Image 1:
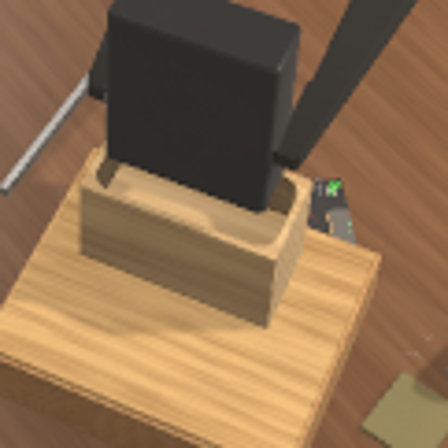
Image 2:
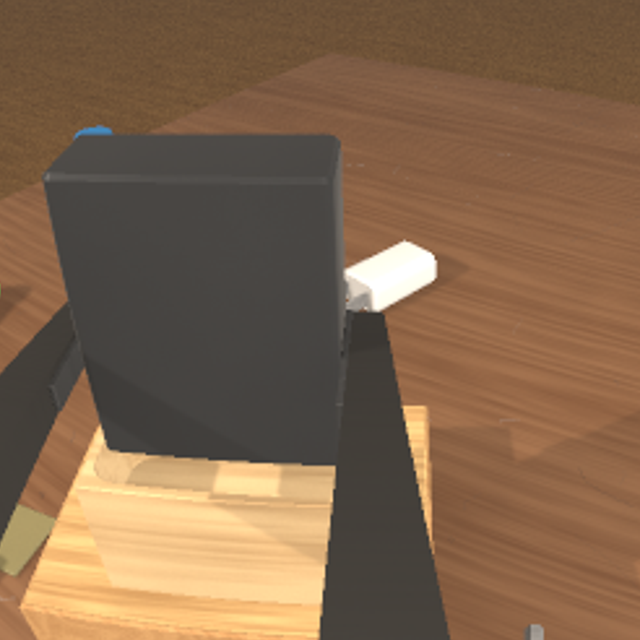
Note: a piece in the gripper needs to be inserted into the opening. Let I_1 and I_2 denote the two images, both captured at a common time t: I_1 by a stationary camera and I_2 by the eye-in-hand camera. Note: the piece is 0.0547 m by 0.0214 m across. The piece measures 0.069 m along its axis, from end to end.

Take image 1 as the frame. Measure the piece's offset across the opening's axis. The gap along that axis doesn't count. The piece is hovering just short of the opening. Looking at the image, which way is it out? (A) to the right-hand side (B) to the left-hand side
B
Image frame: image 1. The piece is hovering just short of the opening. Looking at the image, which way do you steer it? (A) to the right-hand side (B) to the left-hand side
A
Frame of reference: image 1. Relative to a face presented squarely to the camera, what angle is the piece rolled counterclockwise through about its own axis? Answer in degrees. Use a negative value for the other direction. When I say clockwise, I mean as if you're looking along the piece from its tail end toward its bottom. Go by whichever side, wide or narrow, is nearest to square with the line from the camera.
-19.8
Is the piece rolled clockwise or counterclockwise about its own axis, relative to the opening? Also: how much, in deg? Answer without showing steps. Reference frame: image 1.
0.0 degrees
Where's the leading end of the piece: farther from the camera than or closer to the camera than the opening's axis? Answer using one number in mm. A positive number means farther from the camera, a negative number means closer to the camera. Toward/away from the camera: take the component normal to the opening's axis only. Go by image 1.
2.2
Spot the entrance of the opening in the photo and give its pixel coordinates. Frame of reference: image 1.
(196, 183)
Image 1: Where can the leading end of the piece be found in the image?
(194, 163)
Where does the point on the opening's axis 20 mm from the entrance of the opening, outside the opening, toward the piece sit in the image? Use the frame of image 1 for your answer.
(199, 145)
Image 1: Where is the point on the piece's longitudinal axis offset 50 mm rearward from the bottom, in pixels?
(200, 61)
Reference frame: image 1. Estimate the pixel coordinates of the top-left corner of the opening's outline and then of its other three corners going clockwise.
(126, 118), (303, 183), (271, 252), (89, 182)
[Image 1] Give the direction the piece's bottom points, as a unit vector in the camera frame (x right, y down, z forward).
[0.03, 0.72, 0.70]
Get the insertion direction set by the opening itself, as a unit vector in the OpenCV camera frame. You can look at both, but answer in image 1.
[0.03, 0.71, 0.70]
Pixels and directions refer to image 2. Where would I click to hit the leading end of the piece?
(229, 431)
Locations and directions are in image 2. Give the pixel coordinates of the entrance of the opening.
(227, 448)
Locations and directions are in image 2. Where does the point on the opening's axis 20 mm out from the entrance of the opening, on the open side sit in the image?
(216, 384)
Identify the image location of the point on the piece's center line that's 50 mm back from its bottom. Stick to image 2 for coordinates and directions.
(201, 243)
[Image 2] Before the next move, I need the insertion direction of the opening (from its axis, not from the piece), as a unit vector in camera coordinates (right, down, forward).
[0.00, 0.92, 0.38]
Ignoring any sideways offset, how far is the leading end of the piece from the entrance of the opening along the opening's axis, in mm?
7.5 mm
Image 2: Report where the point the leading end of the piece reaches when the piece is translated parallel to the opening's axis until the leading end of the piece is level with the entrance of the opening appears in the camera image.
(233, 454)
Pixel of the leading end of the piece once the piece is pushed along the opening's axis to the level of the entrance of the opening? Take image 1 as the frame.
(193, 177)
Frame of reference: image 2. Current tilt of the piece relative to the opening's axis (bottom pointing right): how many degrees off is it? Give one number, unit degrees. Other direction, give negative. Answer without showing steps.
-0.2
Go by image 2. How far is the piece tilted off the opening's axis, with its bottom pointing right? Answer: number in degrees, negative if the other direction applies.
-0.2
